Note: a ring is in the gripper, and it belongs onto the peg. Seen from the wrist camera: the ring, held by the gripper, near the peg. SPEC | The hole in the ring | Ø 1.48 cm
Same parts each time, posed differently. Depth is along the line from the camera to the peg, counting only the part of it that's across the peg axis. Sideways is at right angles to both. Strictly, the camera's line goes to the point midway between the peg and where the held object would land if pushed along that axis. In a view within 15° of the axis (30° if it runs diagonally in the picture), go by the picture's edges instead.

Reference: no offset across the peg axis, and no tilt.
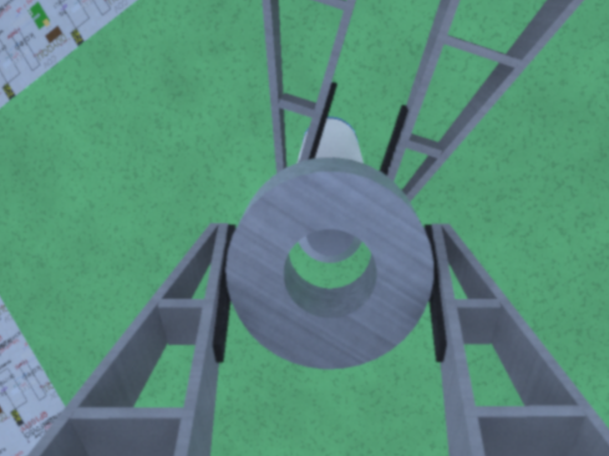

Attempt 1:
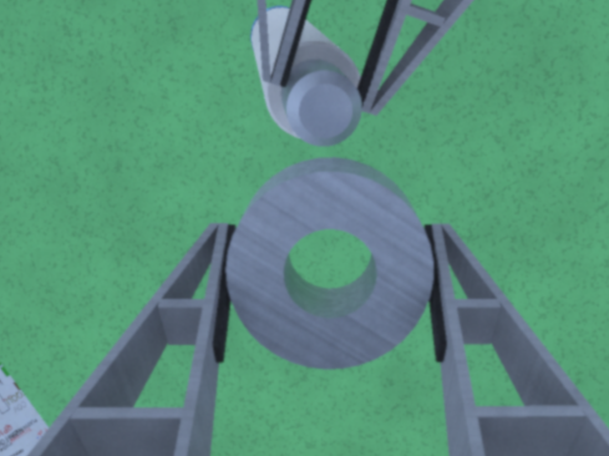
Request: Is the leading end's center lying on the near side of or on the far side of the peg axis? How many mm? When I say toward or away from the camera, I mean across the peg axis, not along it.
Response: 21.5 mm to the far side
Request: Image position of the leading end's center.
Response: [330, 248]

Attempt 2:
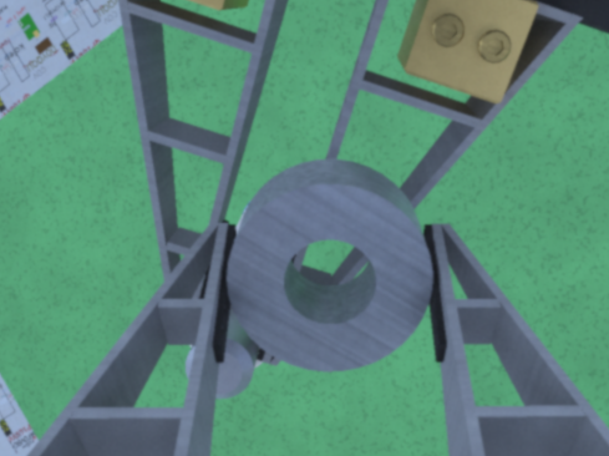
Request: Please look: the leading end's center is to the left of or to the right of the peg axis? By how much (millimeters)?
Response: 15.5 mm right
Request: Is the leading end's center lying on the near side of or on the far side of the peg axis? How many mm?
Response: 31.0 mm to the near side
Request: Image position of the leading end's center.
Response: [330, 248]

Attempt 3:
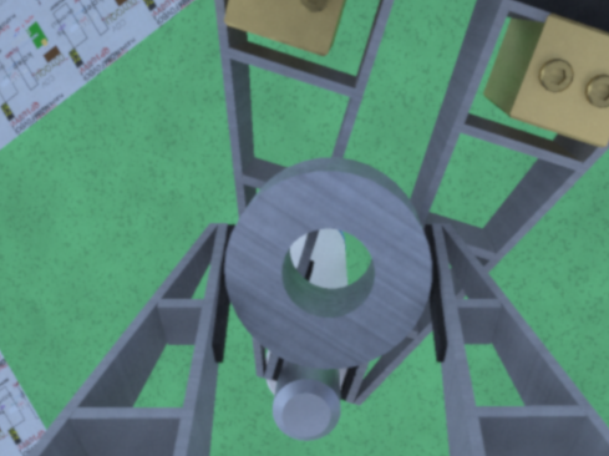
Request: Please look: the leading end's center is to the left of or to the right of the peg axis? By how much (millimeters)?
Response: 3.4 mm right
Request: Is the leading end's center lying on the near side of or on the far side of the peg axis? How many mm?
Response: 34.0 mm to the near side
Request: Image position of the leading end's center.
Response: [331, 248]

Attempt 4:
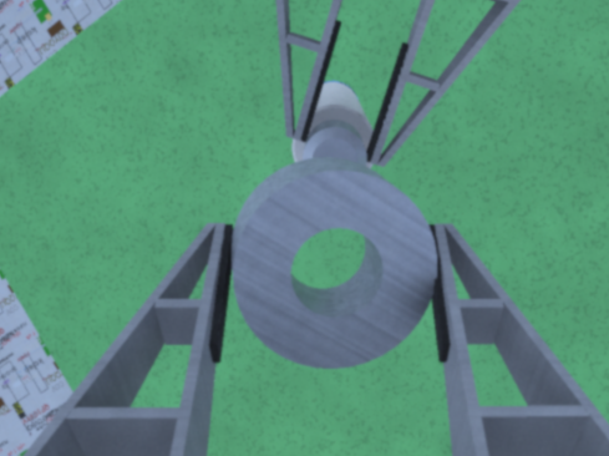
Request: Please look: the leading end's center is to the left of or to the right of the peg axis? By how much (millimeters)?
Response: 2.1 mm left
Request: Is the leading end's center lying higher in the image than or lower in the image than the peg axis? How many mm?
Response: 12.0 mm lower
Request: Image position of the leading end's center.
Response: [324, 249]

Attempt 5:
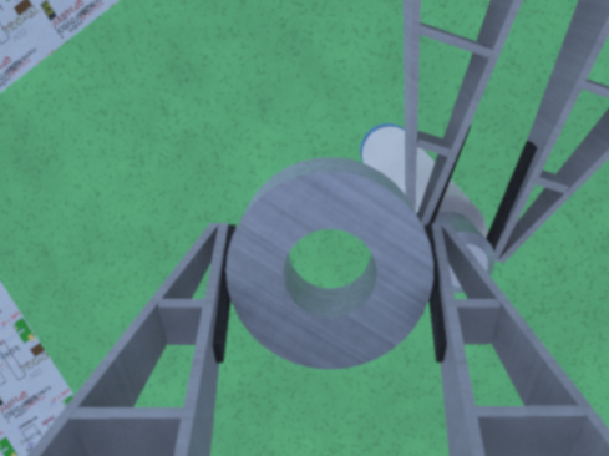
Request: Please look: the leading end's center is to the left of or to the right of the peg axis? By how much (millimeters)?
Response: 22.1 mm left
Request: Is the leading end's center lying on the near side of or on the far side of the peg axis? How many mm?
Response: 19.7 mm to the near side
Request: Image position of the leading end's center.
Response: [330, 248]

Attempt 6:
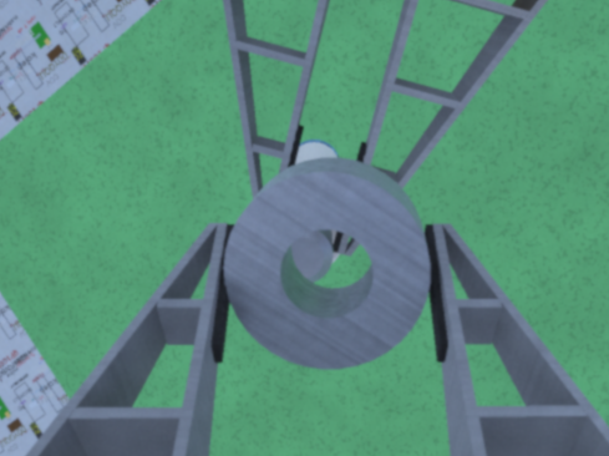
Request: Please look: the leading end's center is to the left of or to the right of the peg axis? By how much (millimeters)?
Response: 6.6 mm right
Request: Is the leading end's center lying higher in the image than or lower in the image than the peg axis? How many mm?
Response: 10.4 mm higher
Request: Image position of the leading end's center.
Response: [332, 248]

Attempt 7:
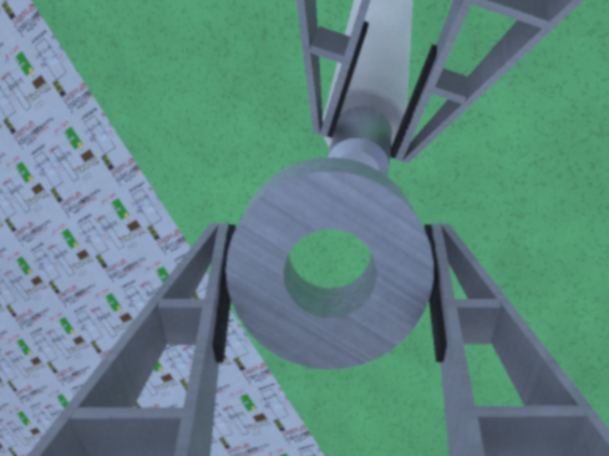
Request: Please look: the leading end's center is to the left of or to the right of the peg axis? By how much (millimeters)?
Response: 2.6 mm left
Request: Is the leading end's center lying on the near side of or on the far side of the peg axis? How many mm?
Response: 0.6 mm to the near side
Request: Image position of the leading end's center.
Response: [330, 248]
